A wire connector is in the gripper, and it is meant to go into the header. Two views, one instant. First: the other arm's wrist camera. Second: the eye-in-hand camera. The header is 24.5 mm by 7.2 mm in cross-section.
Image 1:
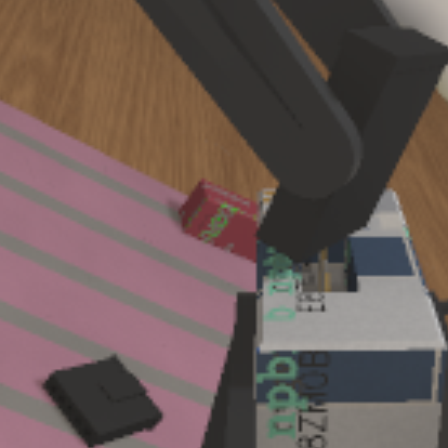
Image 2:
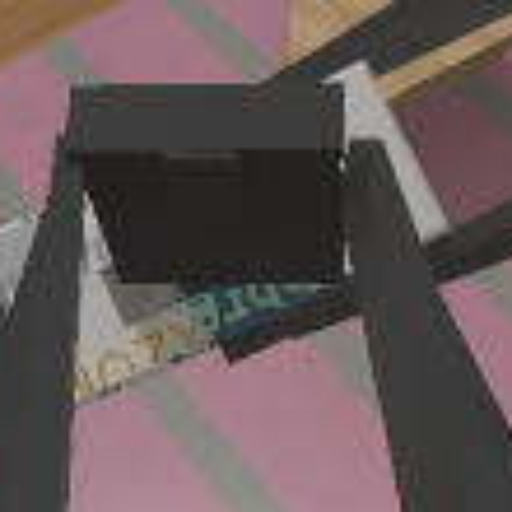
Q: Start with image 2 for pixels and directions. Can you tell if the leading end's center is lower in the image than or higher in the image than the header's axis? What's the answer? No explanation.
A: Lower

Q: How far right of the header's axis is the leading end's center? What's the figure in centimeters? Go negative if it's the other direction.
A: 0.19

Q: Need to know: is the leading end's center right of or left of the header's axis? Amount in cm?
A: Right, 0.19 cm

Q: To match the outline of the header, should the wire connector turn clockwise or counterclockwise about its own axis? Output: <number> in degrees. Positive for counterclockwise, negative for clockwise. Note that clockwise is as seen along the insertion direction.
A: 28.4

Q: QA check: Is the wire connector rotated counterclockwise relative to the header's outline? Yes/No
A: No

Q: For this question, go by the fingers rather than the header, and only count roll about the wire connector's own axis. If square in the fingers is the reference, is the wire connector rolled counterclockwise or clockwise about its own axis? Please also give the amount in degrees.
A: Clockwise, 4.6 deg

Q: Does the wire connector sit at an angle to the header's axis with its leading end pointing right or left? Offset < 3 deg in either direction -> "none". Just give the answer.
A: Right

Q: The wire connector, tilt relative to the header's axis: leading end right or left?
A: Right

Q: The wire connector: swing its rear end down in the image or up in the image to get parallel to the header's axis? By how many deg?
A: Down, 21.1 deg

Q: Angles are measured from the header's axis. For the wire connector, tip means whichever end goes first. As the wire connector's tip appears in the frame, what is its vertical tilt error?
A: Tip tilted down

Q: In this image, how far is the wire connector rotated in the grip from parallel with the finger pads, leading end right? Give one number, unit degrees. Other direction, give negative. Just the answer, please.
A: 9.9
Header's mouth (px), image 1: (325, 250)
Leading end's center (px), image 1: (314, 232)
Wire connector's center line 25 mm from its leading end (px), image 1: (394, 66)
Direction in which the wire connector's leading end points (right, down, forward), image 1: [-0.39, 0.87, 0.29]
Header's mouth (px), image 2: (213, 253)
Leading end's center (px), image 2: (232, 258)
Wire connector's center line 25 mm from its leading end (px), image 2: (207, 137)
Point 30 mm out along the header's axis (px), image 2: (232, 216)
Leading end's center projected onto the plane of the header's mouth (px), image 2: (230, 261)
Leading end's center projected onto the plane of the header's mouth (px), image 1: (313, 254)

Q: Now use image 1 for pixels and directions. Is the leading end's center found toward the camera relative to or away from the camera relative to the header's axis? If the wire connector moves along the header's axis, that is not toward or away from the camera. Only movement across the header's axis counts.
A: Toward
